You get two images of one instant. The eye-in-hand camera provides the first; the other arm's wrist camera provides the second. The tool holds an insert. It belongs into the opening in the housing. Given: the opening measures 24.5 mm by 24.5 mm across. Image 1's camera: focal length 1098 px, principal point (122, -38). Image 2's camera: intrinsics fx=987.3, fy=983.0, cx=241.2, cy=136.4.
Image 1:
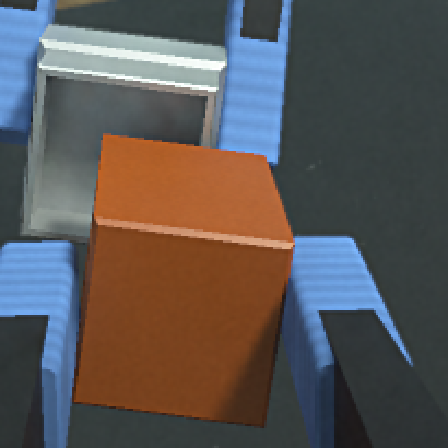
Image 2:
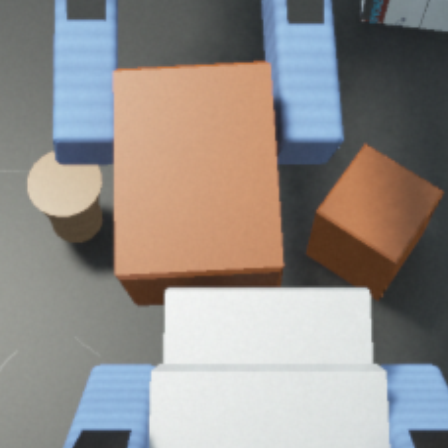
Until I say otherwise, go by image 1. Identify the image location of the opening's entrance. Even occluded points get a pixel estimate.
(117, 163)
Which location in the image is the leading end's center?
(172, 219)
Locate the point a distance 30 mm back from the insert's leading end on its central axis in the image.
(179, 314)
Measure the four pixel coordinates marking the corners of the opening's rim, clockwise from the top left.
(46, 75), (207, 96), (187, 250), (29, 229)
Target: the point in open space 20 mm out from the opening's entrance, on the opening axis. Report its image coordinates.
(107, 212)
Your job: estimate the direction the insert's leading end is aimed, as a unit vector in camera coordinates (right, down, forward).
[0.02, -0.16, 0.99]
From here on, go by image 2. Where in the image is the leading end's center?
(203, 290)
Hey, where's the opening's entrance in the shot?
(265, 303)
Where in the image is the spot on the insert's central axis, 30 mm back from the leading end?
(196, 109)
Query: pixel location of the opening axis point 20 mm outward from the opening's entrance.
(264, 173)
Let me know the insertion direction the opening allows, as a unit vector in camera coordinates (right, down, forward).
[0.00, 0.95, -0.32]
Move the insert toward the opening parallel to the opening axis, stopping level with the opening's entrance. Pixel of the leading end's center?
(203, 310)
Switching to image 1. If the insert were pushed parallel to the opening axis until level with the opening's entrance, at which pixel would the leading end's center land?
(173, 212)
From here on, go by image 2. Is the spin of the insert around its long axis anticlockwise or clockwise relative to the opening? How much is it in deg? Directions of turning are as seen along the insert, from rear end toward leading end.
clockwise, 1°
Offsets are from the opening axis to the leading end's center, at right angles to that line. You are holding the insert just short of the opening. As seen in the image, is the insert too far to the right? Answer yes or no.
No
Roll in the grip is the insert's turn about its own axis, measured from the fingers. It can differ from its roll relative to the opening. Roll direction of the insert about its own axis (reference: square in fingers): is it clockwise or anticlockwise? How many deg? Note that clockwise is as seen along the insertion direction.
clockwise, 9°
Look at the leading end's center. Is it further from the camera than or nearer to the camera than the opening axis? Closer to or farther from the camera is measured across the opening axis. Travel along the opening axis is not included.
further
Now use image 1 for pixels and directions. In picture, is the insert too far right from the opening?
Yes
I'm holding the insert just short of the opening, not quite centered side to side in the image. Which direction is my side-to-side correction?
Leftward.
